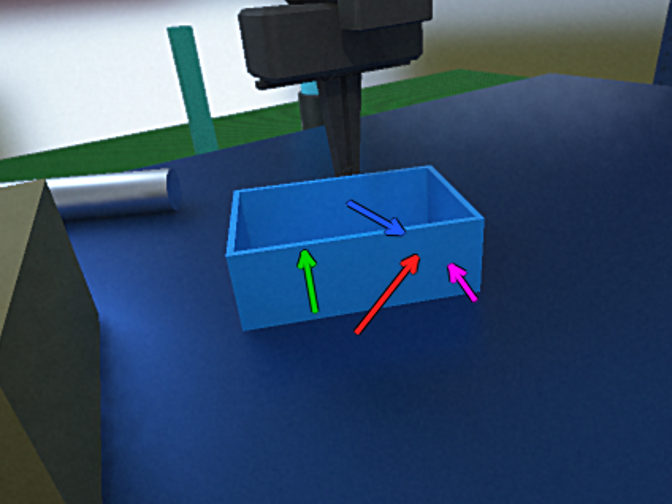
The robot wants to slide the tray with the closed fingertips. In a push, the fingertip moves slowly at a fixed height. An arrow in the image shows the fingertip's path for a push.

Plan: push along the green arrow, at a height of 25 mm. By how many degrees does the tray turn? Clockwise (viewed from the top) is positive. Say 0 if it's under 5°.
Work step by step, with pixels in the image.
The push goes from [315, 310] to [304, 252].
In the image, it goes mostly up.
The center of mass is at [349, 246]. Projected to the push's height, it's at [348, 238].
The push's line passes left of the center of mass.
Pushing up, left of the center of mass, turns it clockwise.
Answer: 21
